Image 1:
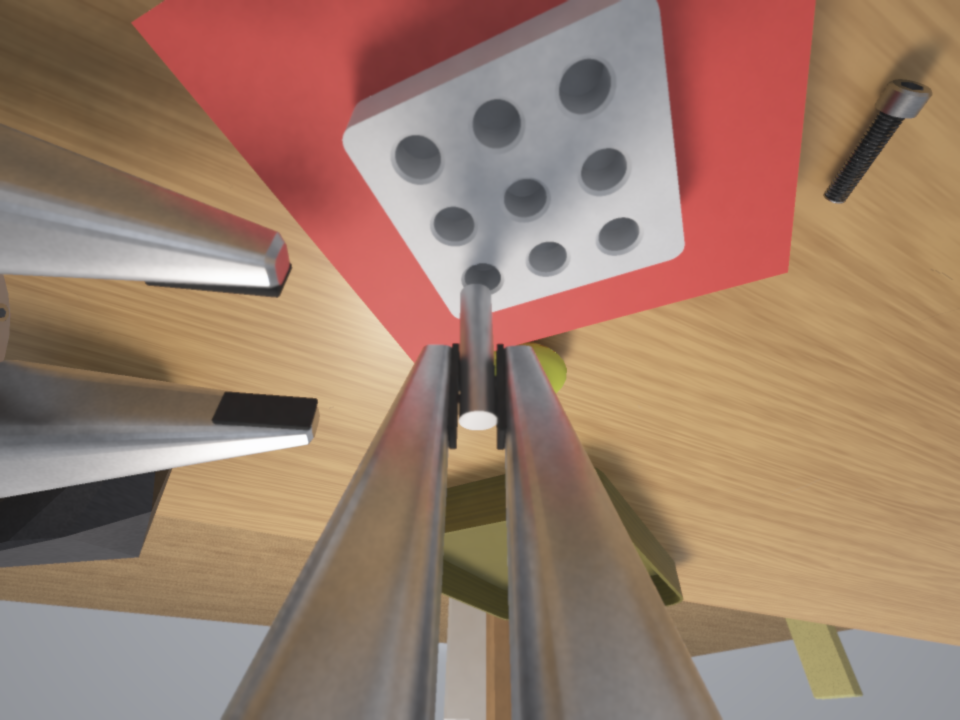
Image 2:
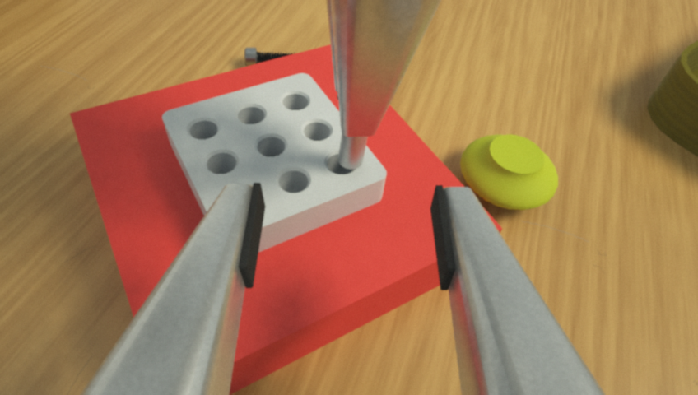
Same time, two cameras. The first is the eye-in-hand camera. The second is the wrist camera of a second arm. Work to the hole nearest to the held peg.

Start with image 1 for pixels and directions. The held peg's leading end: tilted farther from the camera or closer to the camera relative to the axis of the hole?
closer
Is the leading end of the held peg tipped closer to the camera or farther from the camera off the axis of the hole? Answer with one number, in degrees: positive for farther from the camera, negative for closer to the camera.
-3
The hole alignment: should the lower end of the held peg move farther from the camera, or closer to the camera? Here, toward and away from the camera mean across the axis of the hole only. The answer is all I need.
closer
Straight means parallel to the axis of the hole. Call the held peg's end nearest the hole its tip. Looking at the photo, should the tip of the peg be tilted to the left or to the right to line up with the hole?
To the right.
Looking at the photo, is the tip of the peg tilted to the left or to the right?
To the left.
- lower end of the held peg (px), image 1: (475, 295)
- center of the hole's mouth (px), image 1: (482, 280)
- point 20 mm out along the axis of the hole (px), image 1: (482, 339)
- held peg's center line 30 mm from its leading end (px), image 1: (477, 396)
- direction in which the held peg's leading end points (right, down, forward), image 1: [-0.02, -0.80, 0.59]
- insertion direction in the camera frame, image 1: [0.01, -0.77, 0.64]
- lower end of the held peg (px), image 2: (350, 160)
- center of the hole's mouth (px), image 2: (341, 162)
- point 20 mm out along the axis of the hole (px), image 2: (345, 115)
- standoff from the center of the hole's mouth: 2.7 mm
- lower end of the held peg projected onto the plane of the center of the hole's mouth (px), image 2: (349, 166)
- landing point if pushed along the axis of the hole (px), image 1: (475, 287)
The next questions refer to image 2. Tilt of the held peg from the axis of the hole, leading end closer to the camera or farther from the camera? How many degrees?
closer, 2 deg
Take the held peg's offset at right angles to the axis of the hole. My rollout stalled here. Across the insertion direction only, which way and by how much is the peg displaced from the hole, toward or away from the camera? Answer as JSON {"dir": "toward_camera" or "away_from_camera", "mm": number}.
{"dir": "toward_camera", "mm": 1.3}
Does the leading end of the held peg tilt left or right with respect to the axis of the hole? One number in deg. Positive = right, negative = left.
-3
